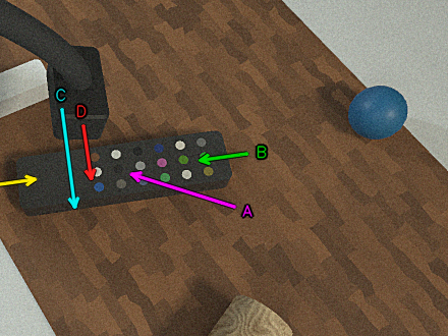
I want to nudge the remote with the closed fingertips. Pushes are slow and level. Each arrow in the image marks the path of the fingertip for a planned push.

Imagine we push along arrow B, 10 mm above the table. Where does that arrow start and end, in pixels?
From (246, 153) to (200, 160)

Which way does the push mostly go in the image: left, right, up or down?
left

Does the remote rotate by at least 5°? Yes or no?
No
